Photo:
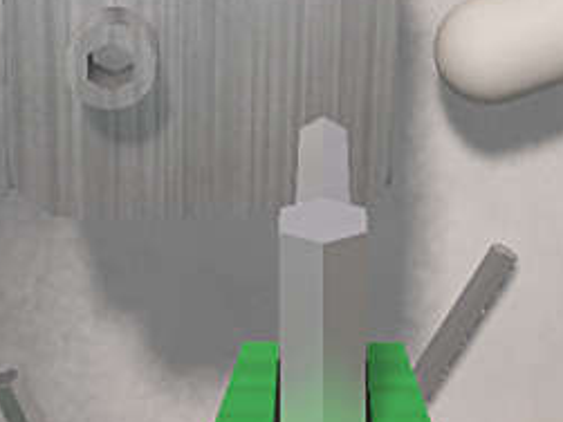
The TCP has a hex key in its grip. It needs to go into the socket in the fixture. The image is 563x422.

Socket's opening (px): [110, 67]
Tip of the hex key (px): [322, 140]
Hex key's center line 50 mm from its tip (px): [322, 382]
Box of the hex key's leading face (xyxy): [299, 117, 346, 164]
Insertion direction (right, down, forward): [-0.09, -0.24, 0.97]
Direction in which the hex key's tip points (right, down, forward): [0.00, -0.25, 0.97]
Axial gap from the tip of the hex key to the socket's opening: 23.9 mm
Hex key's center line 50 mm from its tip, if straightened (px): [378, 379]
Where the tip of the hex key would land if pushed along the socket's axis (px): [307, 72]

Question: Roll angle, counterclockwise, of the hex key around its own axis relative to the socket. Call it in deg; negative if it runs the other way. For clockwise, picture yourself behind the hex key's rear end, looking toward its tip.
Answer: 1.9

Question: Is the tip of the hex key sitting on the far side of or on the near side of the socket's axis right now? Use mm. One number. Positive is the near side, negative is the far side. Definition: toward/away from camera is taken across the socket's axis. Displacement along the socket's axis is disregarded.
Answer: -1.6

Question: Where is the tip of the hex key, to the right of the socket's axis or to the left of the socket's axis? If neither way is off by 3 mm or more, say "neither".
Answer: Right

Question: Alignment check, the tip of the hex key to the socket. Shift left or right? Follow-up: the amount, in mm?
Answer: Left, 26.6 mm

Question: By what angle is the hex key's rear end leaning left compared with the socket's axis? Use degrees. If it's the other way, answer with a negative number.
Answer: 5.3

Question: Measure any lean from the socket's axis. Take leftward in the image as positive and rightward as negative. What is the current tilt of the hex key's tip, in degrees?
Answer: -5.3°
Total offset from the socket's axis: 26.7 mm
